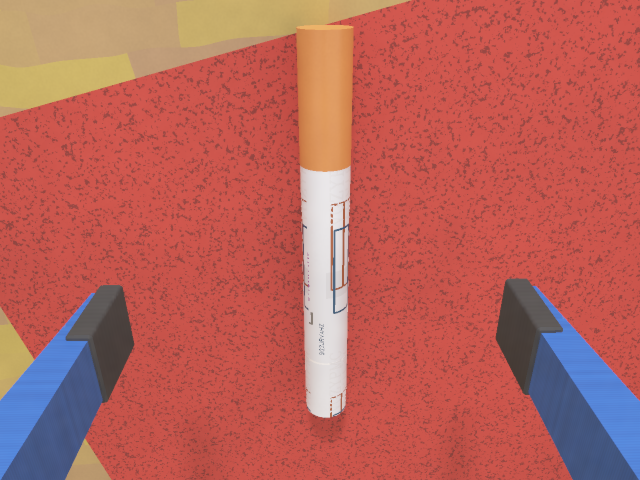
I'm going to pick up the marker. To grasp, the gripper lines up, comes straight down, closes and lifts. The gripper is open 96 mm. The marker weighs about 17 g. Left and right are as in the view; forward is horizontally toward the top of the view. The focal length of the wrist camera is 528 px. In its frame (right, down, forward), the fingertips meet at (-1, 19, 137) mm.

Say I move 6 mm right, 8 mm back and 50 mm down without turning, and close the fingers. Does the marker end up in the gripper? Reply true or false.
true

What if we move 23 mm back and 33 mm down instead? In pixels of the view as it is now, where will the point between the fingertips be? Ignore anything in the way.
(314, 313)

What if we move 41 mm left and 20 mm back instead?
(168, 374)
